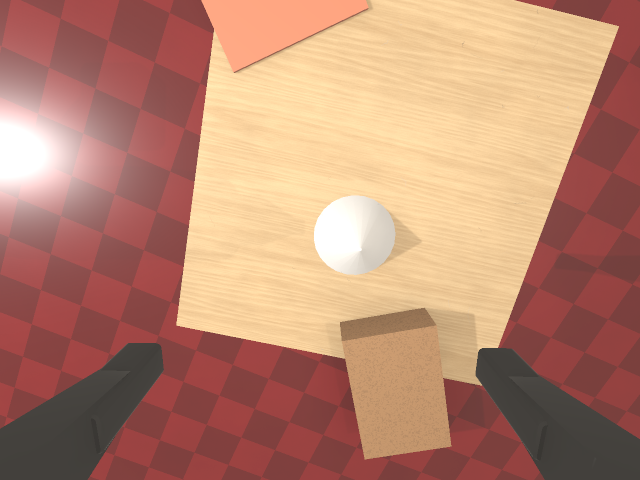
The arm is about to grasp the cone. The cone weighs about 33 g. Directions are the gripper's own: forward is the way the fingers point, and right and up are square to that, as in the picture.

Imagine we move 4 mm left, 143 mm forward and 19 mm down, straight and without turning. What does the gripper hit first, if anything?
Nothing

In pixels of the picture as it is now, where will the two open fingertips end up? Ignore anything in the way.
(253, 265) and (378, 267)
